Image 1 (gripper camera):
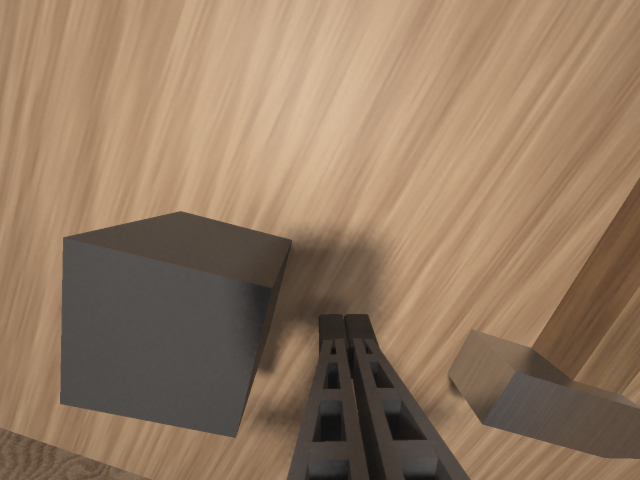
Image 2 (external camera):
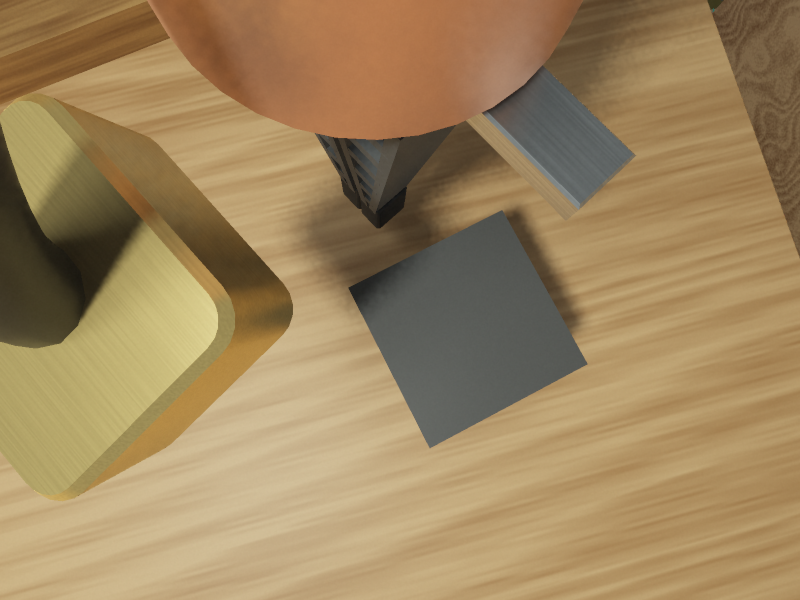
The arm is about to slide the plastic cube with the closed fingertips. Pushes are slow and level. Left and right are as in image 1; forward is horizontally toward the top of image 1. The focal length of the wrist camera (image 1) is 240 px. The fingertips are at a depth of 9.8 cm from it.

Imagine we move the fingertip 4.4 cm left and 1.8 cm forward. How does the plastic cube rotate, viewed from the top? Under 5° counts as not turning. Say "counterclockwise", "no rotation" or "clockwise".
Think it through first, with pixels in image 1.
The push goes from (343, 328) to (230, 289).
In image 1, it goes mostly left.
The center of mass is at (203, 302). Projected to the push's height, it's at (200, 305).
The push's line passes above the center of mass.
Pushing left, above the center of mass, turns it counterclockwise.
Answer: counterclockwise

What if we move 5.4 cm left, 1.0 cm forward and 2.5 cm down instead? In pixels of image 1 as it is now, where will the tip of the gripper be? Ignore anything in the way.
(230, 280)

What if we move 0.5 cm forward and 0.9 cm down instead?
(341, 306)

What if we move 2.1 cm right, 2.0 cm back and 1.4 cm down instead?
(381, 346)

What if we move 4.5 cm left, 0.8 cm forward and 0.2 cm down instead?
(231, 310)

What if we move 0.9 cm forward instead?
(343, 308)
